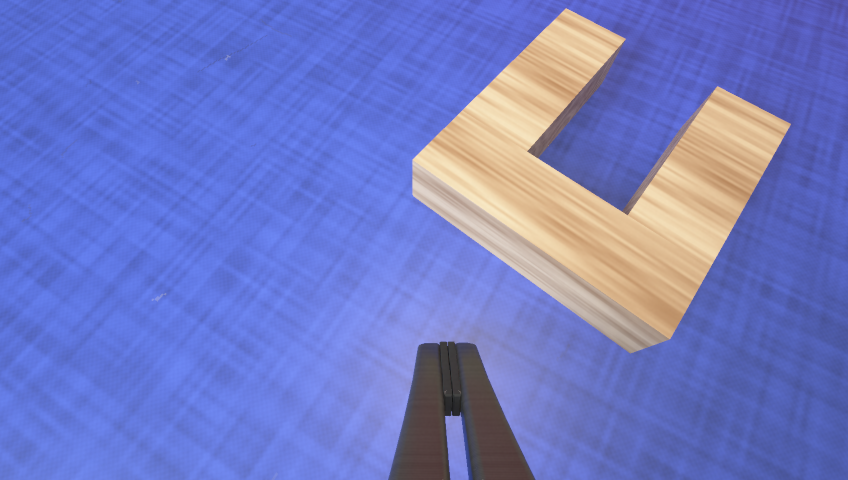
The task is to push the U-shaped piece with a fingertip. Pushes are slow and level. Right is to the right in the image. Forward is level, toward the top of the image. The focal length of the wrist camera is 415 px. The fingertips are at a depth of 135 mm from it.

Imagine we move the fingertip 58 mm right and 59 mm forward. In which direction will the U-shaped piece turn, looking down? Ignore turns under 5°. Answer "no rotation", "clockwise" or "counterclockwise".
counterclockwise
